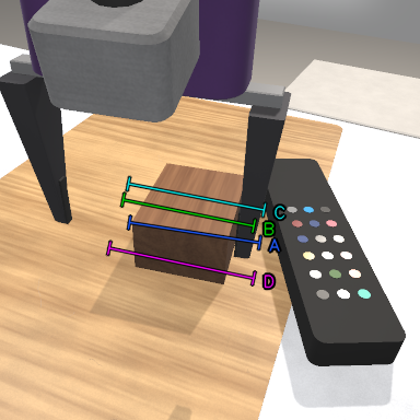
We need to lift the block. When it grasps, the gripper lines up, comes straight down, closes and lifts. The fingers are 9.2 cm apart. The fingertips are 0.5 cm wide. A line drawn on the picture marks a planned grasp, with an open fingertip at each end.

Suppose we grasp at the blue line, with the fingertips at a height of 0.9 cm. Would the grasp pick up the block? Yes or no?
Yes
